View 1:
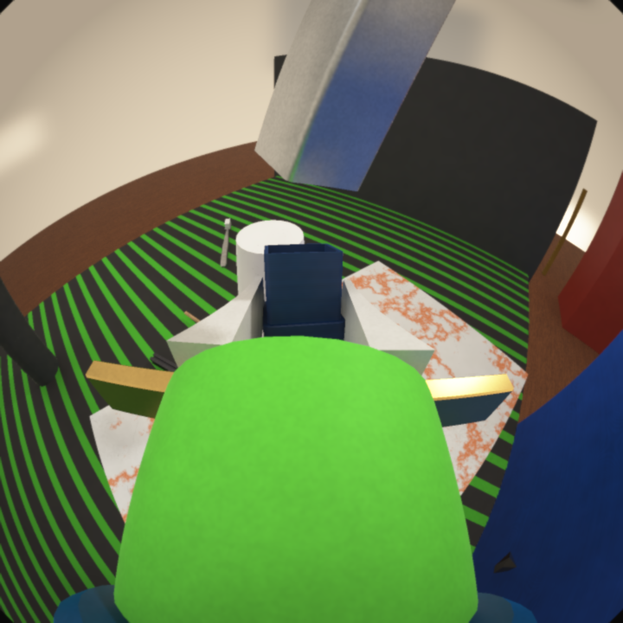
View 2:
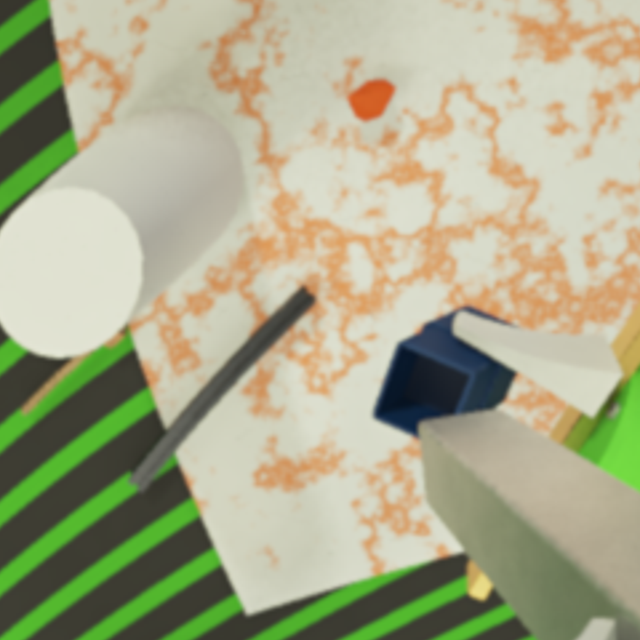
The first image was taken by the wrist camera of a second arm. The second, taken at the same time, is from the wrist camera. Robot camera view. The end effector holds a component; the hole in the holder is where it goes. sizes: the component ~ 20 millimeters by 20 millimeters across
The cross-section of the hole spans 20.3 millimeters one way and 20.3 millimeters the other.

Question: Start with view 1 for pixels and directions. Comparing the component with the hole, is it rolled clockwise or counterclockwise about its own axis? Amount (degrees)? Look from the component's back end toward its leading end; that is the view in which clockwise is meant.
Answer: 26° counterclockwise

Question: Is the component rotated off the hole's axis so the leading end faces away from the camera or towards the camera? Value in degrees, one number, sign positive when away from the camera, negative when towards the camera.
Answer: 27

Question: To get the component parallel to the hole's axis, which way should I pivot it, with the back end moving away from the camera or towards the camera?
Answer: Away

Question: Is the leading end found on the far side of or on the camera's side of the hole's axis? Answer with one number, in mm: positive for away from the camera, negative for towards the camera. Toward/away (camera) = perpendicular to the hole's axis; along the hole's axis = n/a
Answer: -20

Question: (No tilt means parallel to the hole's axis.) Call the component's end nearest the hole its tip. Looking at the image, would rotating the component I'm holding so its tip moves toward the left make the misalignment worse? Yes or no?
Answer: Yes

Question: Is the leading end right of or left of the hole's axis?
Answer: Right

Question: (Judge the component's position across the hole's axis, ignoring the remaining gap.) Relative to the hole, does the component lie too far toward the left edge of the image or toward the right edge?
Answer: It lies too far toward the right edge.

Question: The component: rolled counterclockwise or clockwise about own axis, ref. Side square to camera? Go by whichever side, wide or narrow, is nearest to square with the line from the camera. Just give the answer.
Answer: Counterclockwise

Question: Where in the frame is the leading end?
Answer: (305, 168)

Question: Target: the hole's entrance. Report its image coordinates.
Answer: (299, 247)

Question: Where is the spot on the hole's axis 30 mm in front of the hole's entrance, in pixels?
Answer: (299, 155)

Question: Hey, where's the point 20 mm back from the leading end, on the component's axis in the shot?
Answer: (337, 91)

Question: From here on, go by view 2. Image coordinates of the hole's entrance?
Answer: (421, 395)

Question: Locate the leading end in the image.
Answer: (464, 457)

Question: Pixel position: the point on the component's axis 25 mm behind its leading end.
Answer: (494, 483)

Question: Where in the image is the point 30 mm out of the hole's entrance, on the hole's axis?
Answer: (374, 428)

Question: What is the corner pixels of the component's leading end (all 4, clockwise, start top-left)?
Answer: (418, 422), (503, 408), (508, 490), (426, 506)

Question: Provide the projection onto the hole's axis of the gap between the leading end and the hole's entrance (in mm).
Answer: 22

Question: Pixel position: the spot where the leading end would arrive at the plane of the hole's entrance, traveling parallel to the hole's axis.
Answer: (490, 430)

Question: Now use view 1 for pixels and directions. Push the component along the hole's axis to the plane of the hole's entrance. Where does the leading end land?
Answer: (305, 258)

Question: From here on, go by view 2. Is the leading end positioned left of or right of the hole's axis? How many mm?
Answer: 17 mm right

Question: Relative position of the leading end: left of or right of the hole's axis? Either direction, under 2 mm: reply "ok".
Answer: Right
